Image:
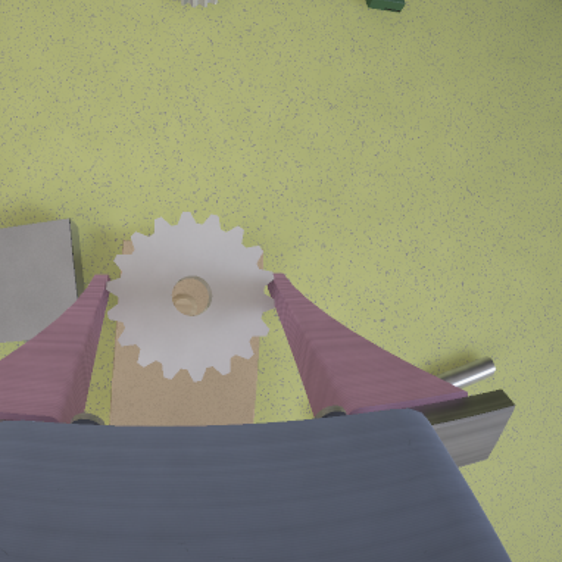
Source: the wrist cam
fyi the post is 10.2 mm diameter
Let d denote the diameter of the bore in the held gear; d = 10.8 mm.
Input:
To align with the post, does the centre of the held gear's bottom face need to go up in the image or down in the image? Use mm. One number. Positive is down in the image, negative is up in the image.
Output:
1.5
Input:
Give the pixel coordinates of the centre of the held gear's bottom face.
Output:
(189, 297)
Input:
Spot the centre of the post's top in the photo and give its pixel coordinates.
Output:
(183, 307)
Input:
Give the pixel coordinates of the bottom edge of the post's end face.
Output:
(183, 315)
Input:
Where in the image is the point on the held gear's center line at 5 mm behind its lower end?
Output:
(191, 296)
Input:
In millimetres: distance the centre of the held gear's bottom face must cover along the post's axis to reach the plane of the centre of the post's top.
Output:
Hard to tell from nearly end-on: roughly 21 to 38 mm. A look from the side would help.
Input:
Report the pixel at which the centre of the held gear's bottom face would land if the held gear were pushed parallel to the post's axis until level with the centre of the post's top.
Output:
(186, 302)
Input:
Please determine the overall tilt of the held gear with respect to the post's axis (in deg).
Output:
1 degree
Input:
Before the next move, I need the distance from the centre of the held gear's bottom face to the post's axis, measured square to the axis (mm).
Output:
1.8 mm
